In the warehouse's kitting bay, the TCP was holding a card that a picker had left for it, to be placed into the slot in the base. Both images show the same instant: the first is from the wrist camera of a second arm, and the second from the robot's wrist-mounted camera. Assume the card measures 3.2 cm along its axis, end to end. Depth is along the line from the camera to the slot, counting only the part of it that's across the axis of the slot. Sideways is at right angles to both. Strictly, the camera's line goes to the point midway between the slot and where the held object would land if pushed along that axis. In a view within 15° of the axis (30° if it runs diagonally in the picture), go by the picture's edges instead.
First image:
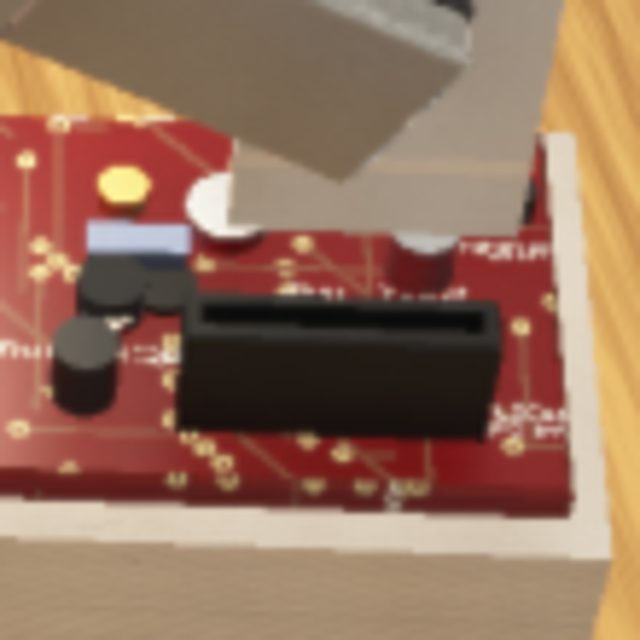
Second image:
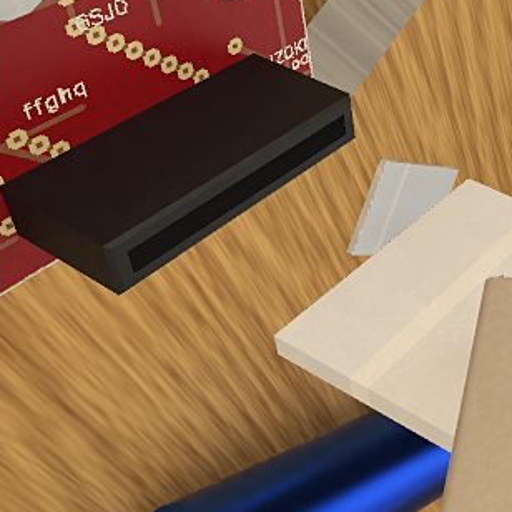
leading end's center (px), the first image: (371, 224)
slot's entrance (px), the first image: (343, 317)
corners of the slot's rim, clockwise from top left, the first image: (201, 301), (484, 311), (486, 333), (201, 323)
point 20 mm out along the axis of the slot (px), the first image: (365, 168)
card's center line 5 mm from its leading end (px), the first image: (377, 185)
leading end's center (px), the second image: (380, 256)
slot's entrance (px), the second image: (248, 186)
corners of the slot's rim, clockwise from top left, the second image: (127, 251), (343, 114), (346, 134), (134, 273)
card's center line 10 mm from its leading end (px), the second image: (472, 301)
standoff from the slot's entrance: 14.8 mm
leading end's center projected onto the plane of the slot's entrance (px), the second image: (259, 196)
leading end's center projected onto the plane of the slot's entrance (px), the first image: (354, 333)

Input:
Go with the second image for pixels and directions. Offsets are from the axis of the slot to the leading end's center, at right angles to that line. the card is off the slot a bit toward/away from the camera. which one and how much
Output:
away, 1.9 mm

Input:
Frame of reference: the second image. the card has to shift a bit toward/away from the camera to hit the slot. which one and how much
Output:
toward, 1.9 mm

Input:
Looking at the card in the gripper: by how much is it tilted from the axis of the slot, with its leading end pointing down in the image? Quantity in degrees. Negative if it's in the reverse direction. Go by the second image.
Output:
0

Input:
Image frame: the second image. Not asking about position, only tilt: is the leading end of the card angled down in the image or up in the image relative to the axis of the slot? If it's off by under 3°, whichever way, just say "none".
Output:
none

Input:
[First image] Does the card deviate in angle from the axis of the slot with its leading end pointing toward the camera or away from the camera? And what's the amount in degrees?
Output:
1° toward
